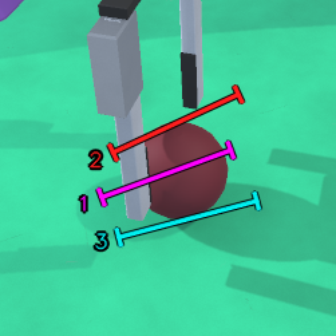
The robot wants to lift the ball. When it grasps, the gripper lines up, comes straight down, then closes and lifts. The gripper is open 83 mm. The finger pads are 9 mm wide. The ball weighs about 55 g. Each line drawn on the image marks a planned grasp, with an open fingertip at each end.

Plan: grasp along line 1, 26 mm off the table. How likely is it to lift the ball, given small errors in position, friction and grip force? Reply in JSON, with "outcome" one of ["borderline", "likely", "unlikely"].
{"outcome": "likely"}
